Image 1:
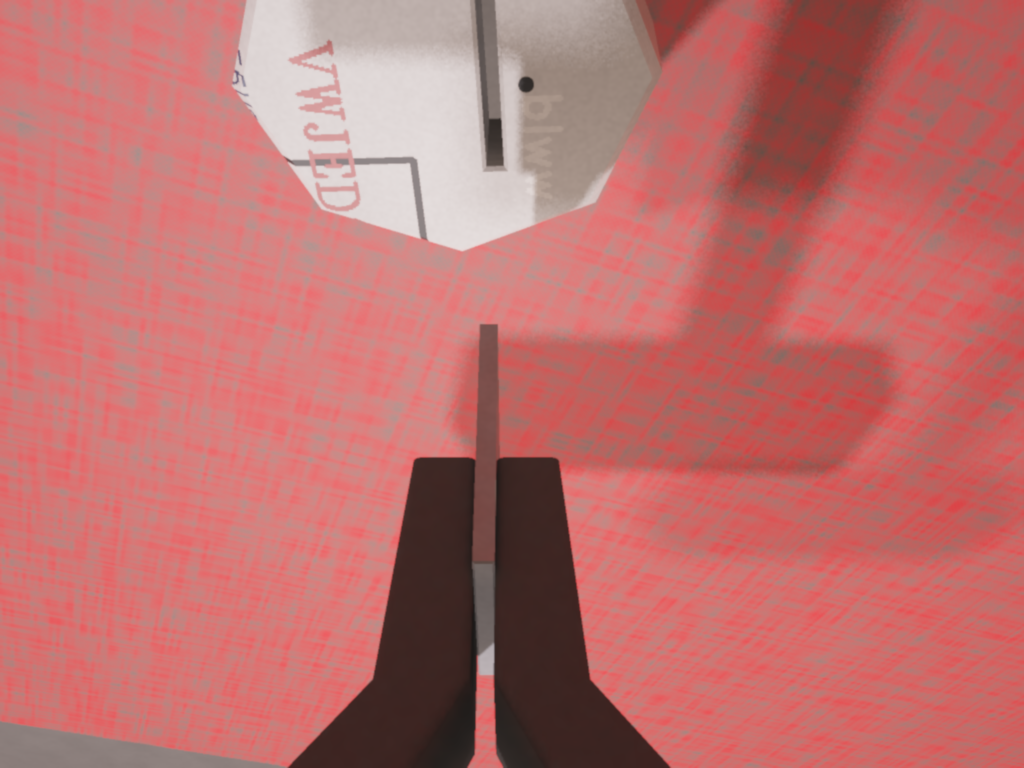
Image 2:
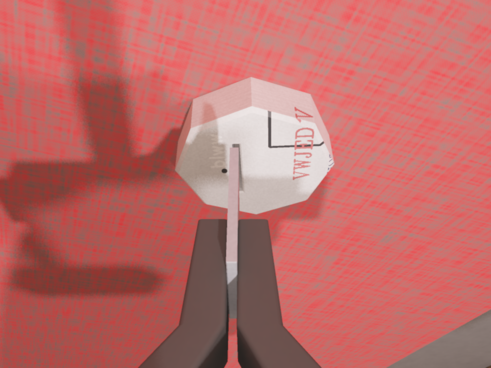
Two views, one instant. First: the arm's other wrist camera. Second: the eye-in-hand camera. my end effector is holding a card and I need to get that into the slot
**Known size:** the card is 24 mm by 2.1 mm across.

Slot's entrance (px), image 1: (489, 84)
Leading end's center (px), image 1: (490, 391)
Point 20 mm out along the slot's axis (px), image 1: (484, 175)
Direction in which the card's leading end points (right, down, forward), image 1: [0.00, -0.75, 0.67]
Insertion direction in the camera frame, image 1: [0.02, -0.72, 0.70]
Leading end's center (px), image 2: (235, 180)
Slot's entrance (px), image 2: (237, 169)
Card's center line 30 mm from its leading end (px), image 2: (232, 284)
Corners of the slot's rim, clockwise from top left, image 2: (231, 145), (239, 144), (243, 192), (236, 192)
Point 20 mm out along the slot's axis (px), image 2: (238, 218)
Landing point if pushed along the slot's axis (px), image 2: (234, 109)
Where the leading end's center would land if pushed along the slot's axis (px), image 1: (496, 255)
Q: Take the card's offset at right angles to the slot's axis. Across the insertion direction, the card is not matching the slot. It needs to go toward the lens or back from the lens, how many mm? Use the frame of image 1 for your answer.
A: Toward the lens, 26.8 mm.
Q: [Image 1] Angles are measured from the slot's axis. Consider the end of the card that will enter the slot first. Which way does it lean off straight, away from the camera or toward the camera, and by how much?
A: Toward the camera, 2.4°
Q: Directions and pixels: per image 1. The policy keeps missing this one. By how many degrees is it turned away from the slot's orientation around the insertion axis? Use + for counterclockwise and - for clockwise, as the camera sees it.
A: -2.4°
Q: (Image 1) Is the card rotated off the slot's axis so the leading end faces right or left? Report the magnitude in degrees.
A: Left, 1.1°
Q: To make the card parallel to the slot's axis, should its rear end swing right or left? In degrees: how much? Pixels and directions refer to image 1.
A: Left, 1.1°
